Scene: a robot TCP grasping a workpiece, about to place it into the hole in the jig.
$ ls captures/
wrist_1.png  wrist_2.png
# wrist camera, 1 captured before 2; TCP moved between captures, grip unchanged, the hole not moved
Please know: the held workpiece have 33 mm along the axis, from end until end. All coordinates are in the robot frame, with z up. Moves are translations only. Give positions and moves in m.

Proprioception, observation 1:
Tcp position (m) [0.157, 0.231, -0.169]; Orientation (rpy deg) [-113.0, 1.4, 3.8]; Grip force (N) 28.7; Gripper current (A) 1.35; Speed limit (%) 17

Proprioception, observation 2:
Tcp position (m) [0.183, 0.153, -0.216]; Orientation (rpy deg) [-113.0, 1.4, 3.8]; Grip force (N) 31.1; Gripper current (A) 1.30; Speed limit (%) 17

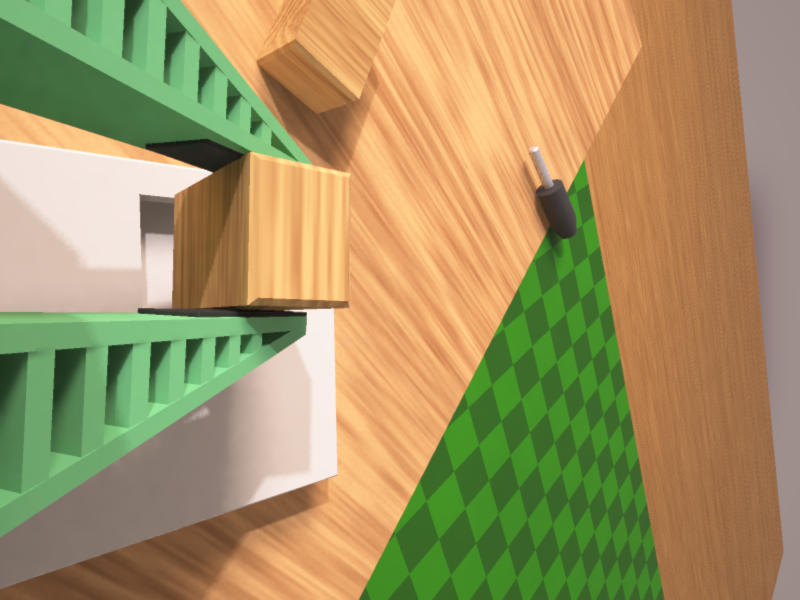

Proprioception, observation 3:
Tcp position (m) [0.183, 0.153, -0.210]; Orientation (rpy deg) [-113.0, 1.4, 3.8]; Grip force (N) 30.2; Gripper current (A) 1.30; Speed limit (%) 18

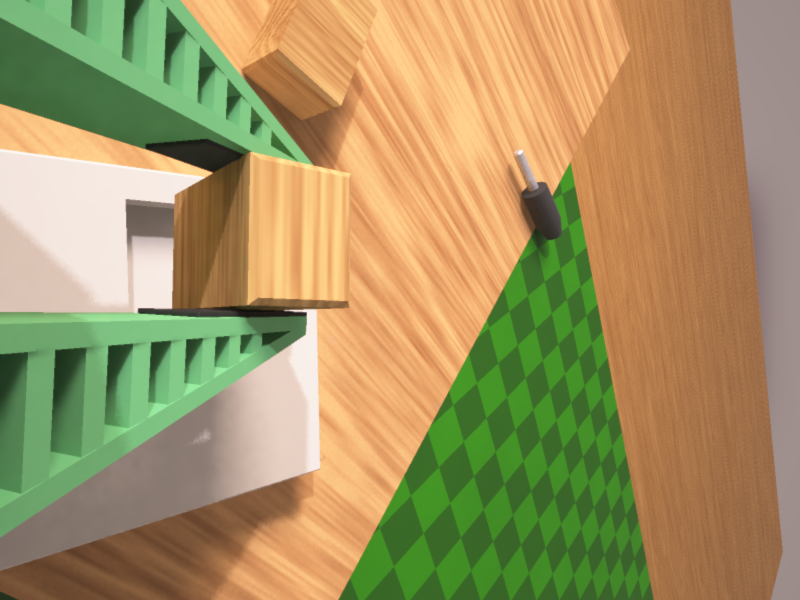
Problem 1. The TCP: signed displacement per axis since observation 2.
[0.000, 0.000, 0.006]

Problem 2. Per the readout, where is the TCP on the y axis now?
0.153
